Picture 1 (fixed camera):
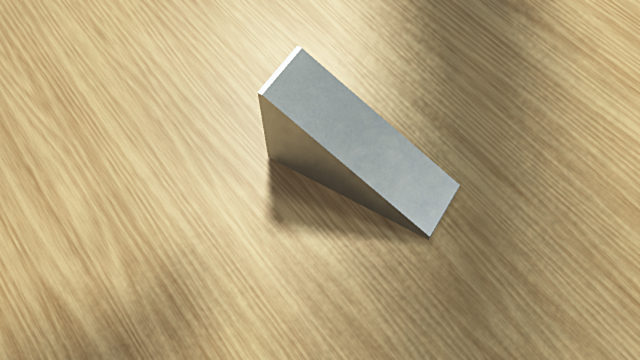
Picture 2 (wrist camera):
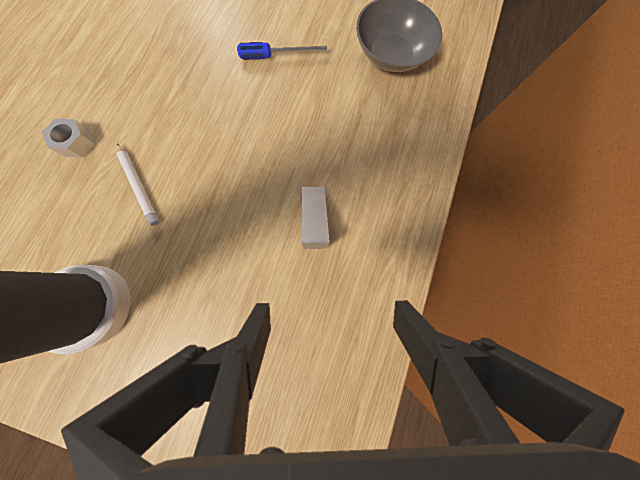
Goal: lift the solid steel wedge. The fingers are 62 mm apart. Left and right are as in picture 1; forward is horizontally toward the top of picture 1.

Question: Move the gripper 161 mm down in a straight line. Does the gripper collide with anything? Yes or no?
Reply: Yes
